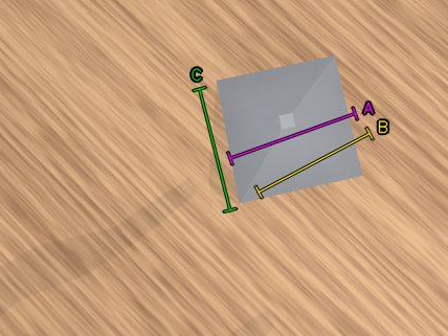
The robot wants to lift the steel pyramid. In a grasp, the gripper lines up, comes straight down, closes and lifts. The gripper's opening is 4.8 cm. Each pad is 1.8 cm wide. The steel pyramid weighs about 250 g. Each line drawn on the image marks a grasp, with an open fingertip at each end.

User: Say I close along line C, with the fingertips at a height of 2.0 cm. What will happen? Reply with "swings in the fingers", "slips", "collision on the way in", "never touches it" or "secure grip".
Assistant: never touches it
